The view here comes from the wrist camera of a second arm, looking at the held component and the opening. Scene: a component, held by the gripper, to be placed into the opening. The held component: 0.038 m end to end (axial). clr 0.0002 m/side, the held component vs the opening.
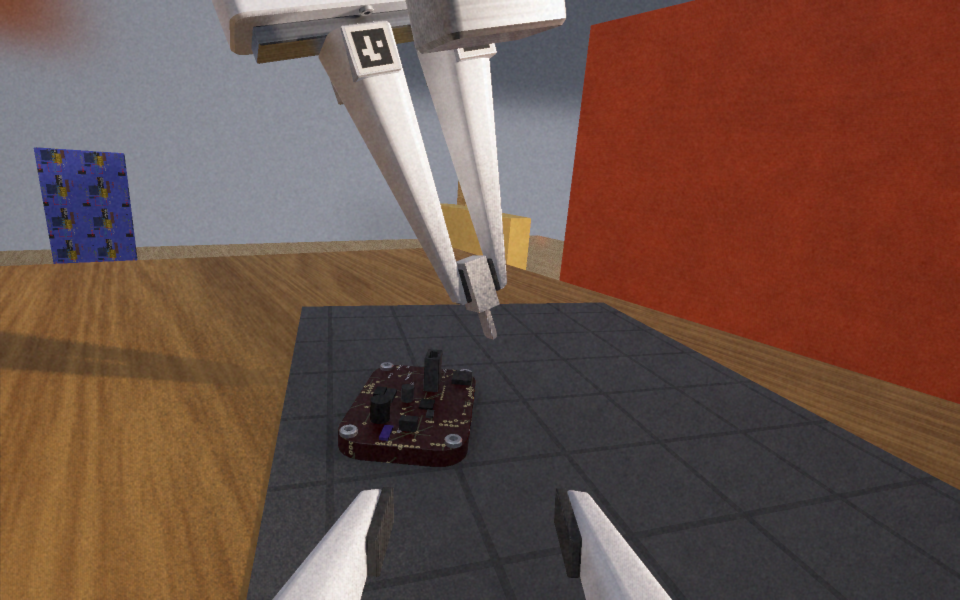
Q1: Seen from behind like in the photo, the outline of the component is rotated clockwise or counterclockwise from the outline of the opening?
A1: counterclockwise
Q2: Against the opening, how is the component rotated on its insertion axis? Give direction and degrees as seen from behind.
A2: Anticlockwise 31°
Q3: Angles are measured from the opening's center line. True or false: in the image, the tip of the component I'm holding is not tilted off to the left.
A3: True
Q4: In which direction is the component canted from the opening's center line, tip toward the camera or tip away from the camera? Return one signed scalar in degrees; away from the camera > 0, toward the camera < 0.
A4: -2
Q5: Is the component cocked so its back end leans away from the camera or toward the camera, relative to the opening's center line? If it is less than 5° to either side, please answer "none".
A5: none
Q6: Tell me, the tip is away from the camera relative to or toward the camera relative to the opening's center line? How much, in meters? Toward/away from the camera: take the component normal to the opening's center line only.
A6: Away, 0.0012 m
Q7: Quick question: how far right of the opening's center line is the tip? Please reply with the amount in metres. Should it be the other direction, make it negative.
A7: 0.0262
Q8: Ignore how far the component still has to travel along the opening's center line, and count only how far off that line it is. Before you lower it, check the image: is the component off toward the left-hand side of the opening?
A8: No
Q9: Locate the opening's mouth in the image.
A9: [433, 354]
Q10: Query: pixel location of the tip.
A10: [492, 337]
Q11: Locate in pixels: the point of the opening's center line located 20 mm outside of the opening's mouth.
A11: [435, 313]
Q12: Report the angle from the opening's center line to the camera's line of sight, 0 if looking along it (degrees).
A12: 68°
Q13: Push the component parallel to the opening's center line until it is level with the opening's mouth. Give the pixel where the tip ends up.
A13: [490, 357]
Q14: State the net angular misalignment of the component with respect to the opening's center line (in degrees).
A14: 21°
